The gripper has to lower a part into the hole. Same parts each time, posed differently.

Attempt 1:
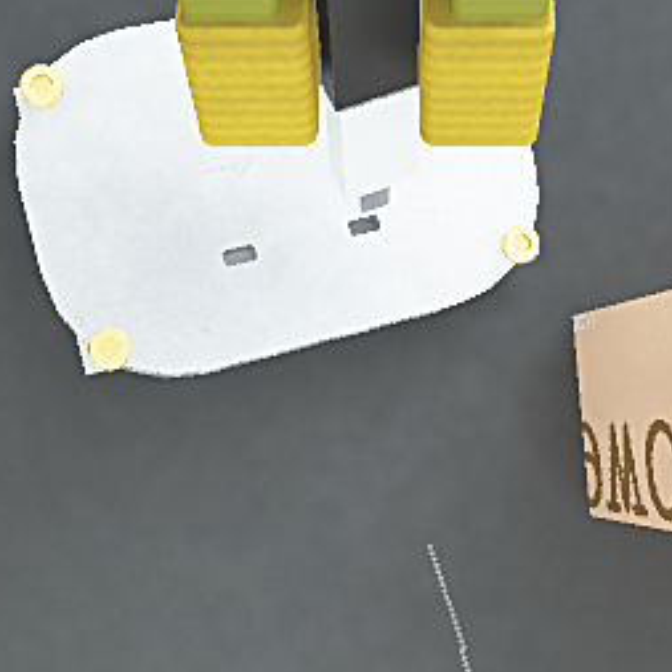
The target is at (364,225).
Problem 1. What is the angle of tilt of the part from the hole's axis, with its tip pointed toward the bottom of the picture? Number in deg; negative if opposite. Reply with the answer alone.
25
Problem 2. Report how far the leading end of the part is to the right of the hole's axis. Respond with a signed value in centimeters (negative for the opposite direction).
-0.13

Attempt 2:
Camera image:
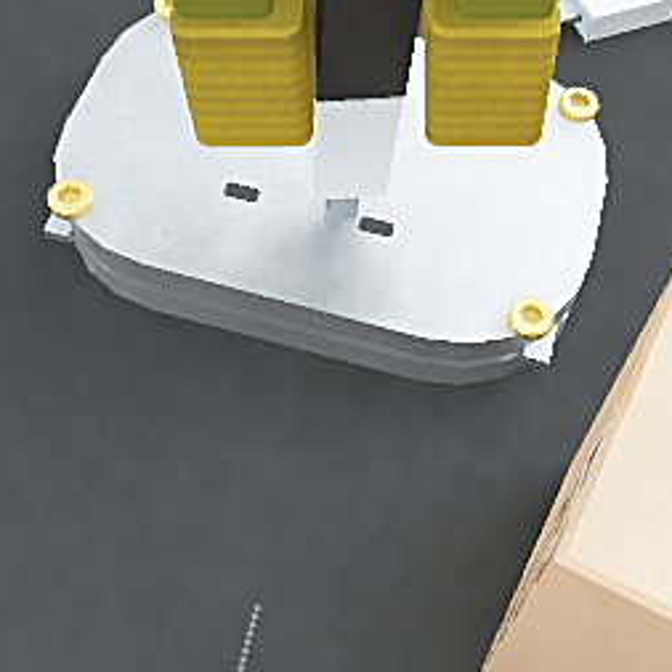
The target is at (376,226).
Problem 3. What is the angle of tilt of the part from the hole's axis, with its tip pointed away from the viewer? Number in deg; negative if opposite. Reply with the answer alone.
-4
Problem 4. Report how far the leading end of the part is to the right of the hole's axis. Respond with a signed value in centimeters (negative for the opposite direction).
-0.43

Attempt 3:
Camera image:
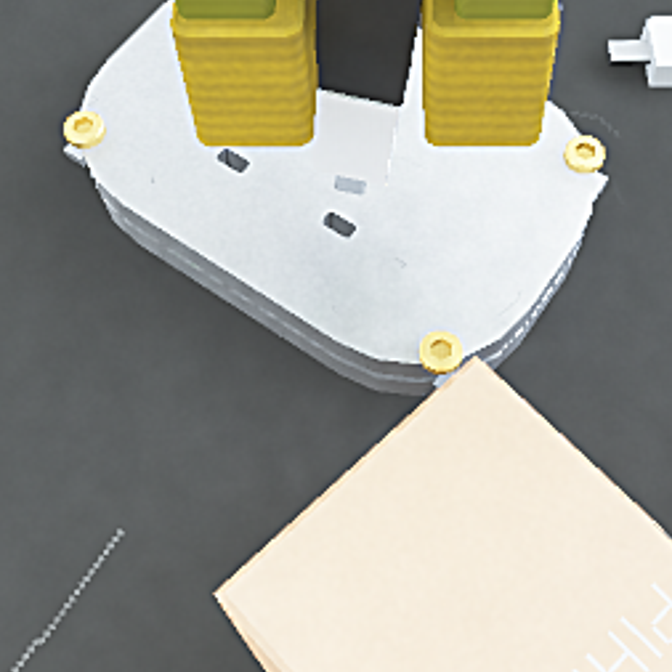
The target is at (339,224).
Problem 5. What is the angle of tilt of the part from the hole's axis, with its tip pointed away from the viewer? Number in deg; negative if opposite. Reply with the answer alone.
1
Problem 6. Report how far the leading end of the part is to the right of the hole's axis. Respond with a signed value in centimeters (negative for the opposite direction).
0.15

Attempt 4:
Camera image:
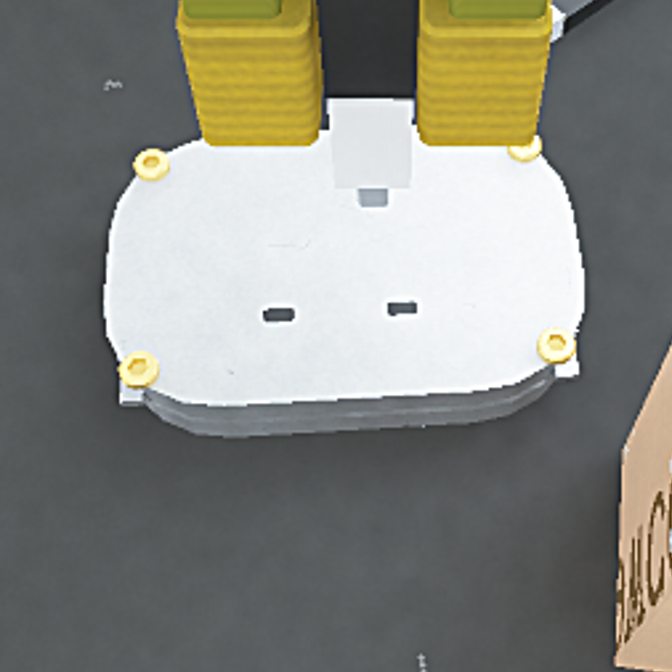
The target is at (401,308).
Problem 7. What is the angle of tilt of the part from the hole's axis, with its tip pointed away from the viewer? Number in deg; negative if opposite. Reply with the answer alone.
0
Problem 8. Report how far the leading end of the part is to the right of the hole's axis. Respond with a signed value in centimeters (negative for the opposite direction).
-0.34

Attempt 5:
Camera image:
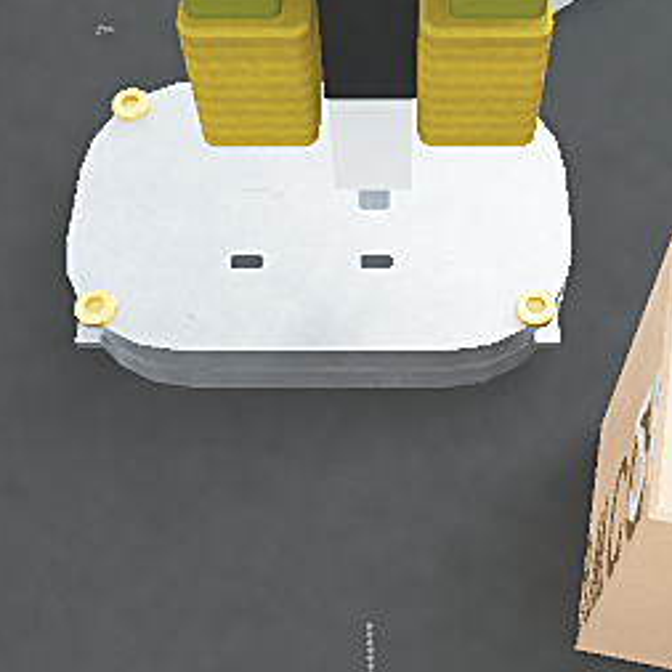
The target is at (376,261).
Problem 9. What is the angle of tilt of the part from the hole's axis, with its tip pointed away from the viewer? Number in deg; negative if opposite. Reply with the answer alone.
0
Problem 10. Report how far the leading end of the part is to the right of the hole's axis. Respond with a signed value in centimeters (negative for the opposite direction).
0.00

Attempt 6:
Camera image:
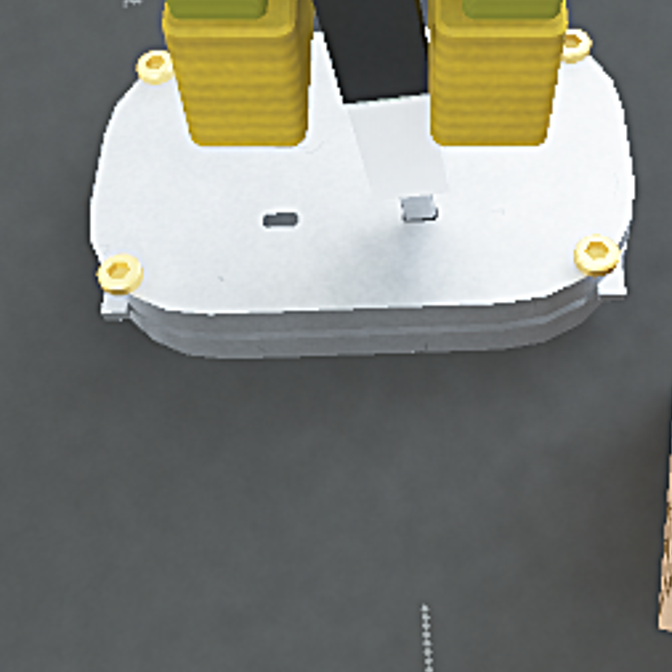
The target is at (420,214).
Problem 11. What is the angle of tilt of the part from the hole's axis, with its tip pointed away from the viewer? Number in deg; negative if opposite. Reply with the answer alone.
-3

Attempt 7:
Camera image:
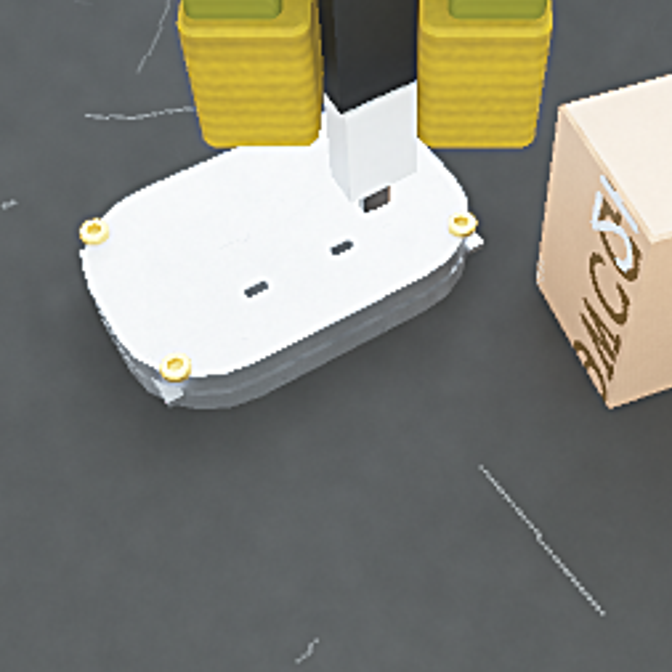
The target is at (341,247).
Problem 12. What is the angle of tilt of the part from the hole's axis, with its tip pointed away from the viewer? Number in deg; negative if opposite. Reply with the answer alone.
5
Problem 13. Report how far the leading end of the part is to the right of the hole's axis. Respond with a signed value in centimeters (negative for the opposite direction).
0.50
